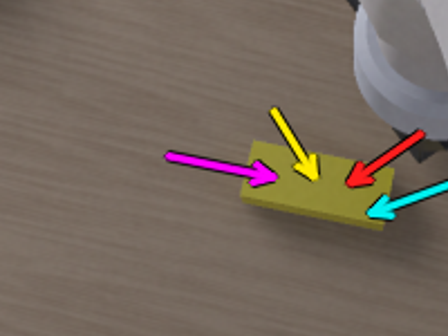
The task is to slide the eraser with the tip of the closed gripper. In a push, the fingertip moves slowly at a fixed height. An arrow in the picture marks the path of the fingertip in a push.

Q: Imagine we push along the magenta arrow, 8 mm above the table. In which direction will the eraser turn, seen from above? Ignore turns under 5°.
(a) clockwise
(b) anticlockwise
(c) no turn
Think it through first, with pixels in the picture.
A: The push goes from (169, 156) to (272, 177).
In the picture, it goes mostly right.
The center of mass is at (317, 185).
The push's line passes through the center of mass.
Pushing right, through the center of mass, slides it with almost no turn.
Answer: c
